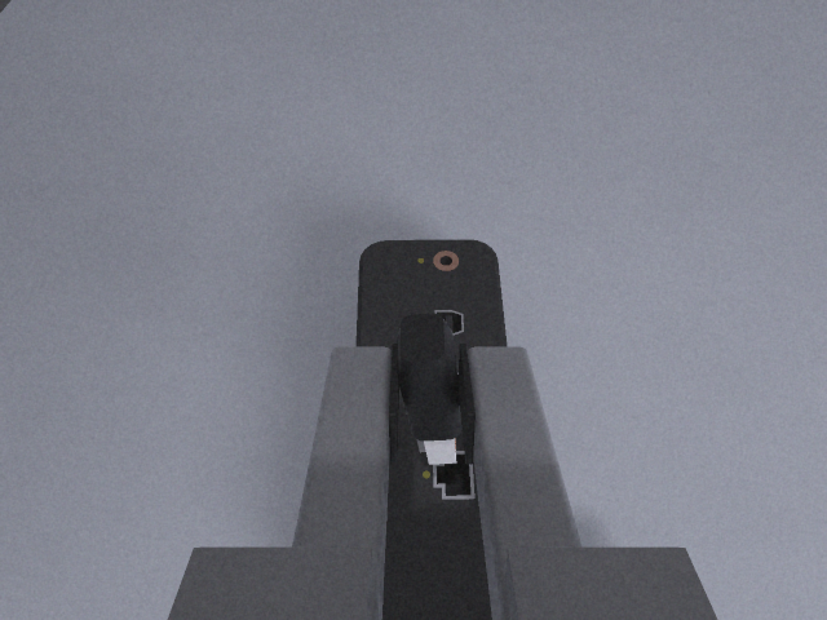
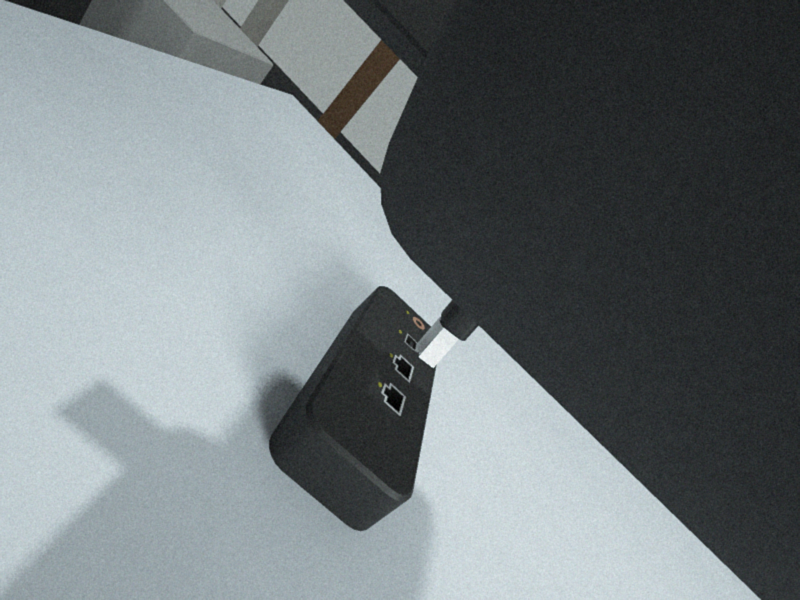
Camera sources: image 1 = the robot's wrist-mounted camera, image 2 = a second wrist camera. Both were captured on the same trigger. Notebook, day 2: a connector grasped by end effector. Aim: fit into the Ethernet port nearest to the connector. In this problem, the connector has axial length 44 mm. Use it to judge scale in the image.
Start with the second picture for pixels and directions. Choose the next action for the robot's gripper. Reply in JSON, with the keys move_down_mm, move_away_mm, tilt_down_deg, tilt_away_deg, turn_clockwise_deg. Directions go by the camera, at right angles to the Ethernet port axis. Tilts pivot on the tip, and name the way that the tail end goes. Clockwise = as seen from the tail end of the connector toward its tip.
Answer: {"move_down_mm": 4.5, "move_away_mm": 2.1, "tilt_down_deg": 8, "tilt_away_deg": -1, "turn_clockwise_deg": -1}
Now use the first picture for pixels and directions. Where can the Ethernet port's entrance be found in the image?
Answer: (457, 474)
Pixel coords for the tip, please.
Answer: (442, 442)
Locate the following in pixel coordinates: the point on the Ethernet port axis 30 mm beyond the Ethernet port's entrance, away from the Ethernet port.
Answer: (463, 427)
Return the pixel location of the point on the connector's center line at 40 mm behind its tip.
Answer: (424, 349)
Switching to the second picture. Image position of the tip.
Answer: (427, 356)
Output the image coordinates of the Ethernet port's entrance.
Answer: (395, 399)
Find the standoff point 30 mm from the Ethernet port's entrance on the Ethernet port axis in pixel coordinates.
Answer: (449, 352)
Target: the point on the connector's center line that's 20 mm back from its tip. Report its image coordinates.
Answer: (461, 316)
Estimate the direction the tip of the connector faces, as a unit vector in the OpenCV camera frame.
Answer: [-0.59, 0.74, 0.32]
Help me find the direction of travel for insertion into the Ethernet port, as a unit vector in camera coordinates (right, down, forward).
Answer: [-0.67, 0.64, 0.36]
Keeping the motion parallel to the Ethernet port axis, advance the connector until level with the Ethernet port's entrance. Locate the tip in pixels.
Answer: (385, 391)
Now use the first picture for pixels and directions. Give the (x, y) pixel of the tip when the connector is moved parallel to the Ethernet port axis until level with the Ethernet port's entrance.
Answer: (439, 477)
